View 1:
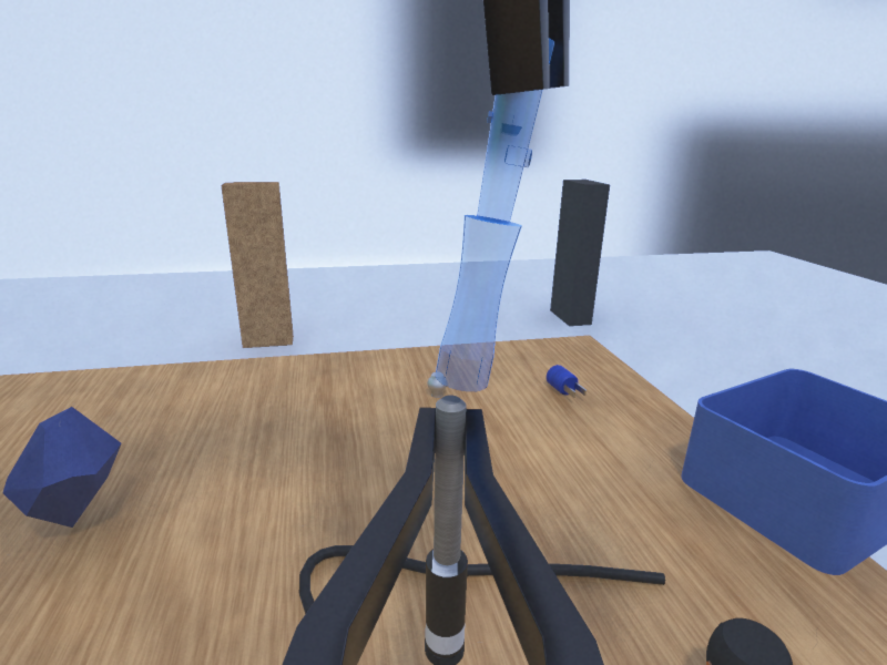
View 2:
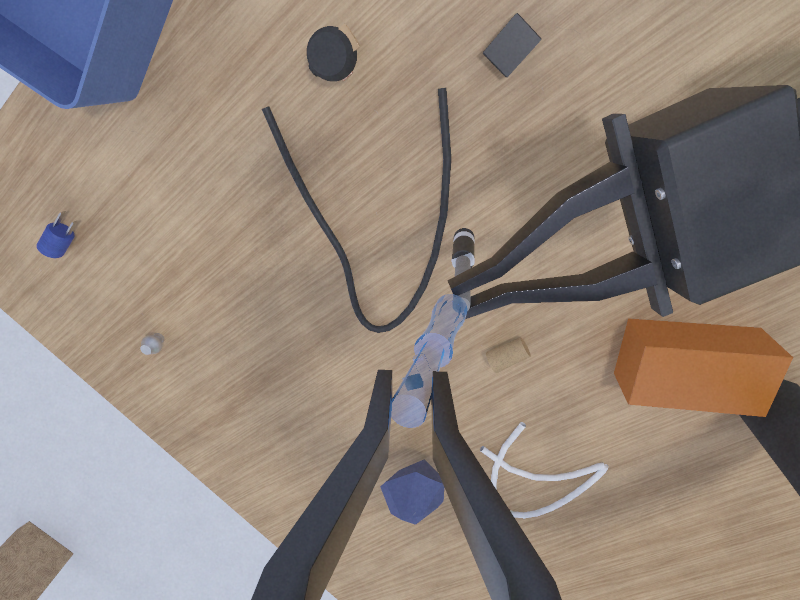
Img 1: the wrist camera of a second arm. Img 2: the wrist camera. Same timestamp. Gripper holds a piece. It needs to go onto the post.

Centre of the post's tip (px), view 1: (451, 399)
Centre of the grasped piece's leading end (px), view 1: (461, 380)
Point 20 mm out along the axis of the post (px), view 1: (452, 332)
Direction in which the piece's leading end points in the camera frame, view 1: [-0.17, 0.94, 0.30]
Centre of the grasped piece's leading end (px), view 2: (451, 308)
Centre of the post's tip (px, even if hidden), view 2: (461, 307)
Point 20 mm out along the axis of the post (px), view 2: (460, 328)
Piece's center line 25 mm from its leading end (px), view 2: (442, 329)
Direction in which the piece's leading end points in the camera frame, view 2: [0.26, -0.34, 0.90]
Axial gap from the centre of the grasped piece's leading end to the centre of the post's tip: 4.1 mm
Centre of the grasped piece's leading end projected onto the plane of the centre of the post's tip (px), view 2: (451, 304)
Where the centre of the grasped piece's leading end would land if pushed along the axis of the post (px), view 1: (460, 393)
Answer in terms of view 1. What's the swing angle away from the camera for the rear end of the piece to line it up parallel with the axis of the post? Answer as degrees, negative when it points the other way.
-4
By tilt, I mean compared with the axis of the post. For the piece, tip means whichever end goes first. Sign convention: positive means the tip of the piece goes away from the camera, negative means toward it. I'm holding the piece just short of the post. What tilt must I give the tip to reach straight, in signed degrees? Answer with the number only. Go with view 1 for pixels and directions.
4
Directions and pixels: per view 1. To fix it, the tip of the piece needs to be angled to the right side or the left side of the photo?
It needs to be angled to the right side.
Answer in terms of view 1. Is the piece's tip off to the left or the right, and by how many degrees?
The left, 9°
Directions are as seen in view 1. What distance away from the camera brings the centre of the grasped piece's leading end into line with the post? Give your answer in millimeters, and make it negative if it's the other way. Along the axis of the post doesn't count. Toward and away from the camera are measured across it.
-3.8
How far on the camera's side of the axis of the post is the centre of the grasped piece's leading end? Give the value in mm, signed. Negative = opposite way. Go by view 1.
-3.8
